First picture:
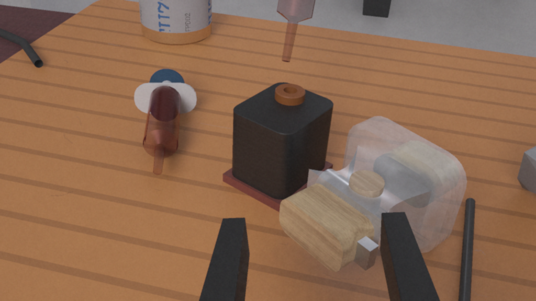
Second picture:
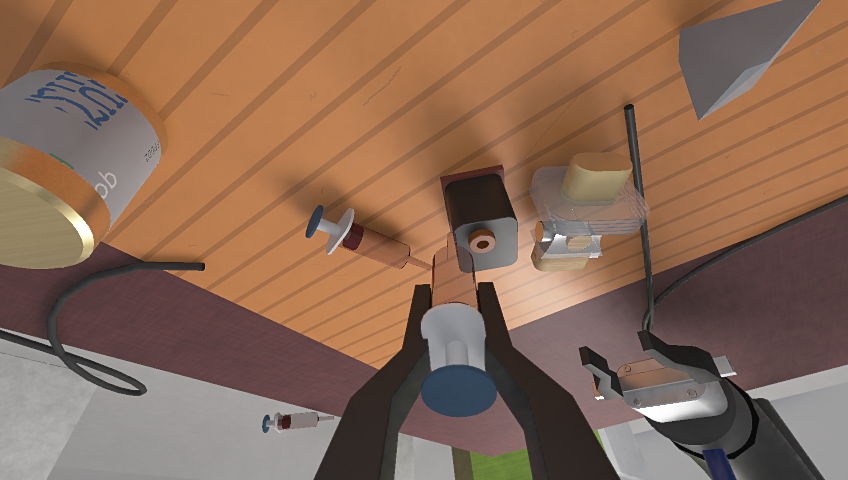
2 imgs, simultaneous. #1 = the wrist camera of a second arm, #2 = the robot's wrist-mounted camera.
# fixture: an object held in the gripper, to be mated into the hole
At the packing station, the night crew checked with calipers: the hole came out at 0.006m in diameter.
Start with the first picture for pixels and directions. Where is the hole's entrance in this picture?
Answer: (290, 90)
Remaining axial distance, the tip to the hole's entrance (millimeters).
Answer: 4 mm
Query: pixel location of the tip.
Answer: (285, 61)
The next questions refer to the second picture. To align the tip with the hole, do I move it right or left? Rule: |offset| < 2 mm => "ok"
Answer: right
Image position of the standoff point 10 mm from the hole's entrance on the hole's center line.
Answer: (486, 260)
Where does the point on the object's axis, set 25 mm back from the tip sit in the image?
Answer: (453, 268)
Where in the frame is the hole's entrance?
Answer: (482, 244)
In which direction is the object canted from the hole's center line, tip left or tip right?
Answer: right
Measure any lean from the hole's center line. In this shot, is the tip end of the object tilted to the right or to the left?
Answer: It's tilted to the right.
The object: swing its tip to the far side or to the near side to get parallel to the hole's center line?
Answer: near side
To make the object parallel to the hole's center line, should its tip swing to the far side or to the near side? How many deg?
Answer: 16° to the near side
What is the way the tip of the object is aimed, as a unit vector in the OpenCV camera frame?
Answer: [0.04, -0.52, 0.85]
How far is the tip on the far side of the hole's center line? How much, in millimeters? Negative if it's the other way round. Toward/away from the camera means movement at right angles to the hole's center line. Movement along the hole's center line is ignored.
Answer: -16
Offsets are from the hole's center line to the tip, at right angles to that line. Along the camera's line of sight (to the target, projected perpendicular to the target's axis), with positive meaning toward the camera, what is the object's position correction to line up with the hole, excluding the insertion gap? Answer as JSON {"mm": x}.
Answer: {"mm": -16}
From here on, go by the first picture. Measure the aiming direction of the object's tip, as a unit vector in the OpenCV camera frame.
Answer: [-0.17, 0.93, 0.33]
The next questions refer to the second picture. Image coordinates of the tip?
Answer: (451, 234)
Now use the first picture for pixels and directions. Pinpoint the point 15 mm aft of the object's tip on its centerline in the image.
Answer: (291, 28)
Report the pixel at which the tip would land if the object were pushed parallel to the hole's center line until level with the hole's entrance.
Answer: (285, 69)
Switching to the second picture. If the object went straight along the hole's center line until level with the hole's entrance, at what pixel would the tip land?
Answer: (450, 228)
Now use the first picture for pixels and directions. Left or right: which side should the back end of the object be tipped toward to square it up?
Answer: Left
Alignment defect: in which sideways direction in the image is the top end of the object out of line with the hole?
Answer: Right
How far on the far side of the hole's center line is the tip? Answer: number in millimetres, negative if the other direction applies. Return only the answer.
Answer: 20
